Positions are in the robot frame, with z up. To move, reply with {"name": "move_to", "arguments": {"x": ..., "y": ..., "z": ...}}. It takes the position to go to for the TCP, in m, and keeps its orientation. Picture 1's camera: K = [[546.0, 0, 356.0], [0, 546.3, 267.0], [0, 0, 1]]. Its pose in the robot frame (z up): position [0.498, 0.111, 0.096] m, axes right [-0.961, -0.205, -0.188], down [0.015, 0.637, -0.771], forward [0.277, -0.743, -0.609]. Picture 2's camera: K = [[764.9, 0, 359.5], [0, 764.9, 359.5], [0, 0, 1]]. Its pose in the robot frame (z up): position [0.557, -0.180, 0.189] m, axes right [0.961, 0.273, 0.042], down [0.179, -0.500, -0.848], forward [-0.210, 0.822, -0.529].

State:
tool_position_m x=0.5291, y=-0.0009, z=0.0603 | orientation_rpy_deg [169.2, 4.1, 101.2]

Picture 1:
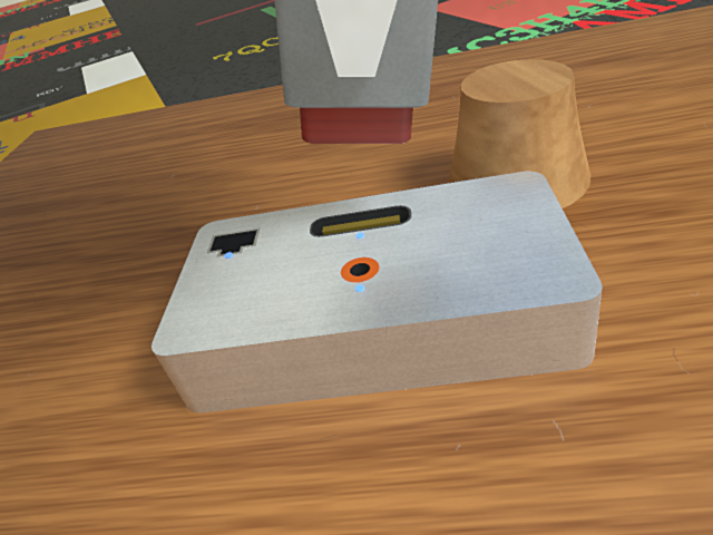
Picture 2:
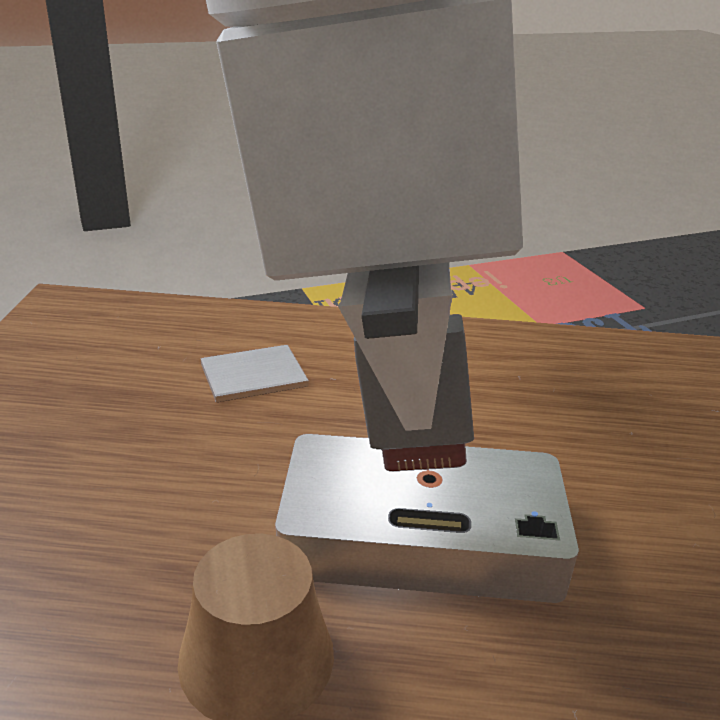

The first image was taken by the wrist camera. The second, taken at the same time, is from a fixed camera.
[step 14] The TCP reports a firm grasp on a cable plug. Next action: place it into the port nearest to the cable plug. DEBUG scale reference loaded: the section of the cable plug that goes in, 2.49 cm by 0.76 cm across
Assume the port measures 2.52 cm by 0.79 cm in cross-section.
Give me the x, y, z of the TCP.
x=0.5291, y=-0.0009, z=0.0603
